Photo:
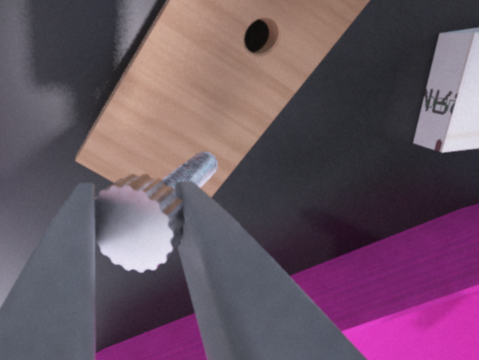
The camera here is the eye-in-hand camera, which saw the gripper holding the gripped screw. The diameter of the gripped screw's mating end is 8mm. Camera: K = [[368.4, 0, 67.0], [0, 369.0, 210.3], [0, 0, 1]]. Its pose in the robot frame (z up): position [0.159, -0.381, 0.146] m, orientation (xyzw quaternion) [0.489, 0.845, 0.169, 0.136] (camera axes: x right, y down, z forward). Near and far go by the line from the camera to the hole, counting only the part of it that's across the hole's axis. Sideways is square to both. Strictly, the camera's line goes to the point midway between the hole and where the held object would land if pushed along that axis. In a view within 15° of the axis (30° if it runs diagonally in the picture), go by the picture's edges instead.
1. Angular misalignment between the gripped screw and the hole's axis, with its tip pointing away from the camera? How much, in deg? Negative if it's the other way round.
30.1
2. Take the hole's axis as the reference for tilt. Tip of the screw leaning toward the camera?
No
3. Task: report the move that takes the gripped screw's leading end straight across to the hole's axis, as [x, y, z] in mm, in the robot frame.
[-36.6, -4.8, 0.0]
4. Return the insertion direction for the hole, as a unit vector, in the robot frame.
[0.00, 0.00, -1.00]
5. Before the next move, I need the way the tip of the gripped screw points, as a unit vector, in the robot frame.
[-0.29, 0.45, -0.84]
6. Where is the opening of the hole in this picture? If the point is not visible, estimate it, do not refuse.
[262, 36]
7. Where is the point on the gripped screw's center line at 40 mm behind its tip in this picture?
[144, 215]
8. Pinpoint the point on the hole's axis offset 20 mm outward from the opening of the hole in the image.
[297, 35]
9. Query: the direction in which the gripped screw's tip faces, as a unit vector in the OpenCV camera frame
[0.59, -0.37, 0.72]
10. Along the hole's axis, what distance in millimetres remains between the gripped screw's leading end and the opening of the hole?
11.1 mm
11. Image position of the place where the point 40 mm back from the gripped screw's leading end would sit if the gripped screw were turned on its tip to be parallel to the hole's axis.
[259, 225]
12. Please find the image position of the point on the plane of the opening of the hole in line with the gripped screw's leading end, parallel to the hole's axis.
[195, 153]
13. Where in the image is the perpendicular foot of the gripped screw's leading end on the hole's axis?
[280, 35]
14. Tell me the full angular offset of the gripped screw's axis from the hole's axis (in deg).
32.7 deg
